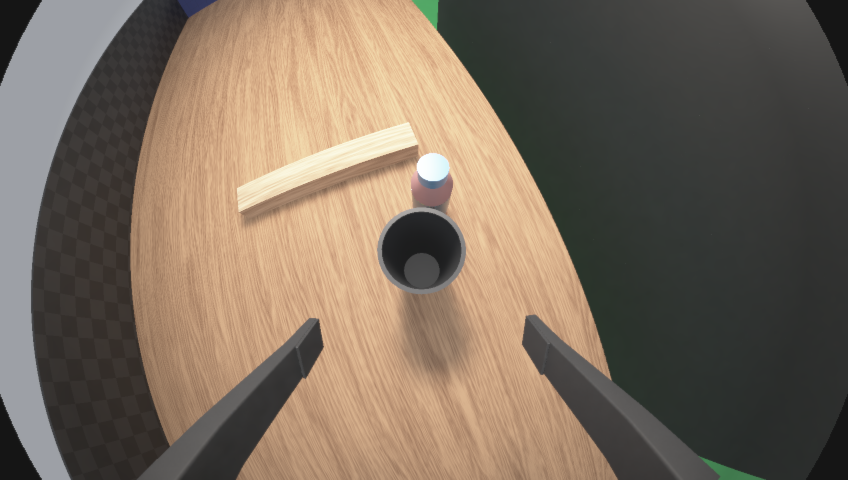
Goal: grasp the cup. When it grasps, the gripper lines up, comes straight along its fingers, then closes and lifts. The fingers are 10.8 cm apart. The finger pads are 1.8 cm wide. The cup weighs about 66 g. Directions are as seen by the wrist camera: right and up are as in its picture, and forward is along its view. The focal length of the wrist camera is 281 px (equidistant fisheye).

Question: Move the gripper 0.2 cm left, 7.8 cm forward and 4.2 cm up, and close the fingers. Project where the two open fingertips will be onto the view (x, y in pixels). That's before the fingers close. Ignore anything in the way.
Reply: (351, 249) and (489, 247)

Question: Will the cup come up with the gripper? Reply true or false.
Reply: true

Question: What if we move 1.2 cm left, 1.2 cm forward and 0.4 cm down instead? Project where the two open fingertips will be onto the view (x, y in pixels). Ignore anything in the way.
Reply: (310, 331) and (496, 331)

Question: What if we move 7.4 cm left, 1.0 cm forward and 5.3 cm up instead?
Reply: (223, 234) and (385, 230)

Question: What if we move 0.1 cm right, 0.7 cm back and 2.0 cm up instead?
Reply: (315, 299) and (531, 296)

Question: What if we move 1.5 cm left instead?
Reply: (296, 330) and (496, 332)
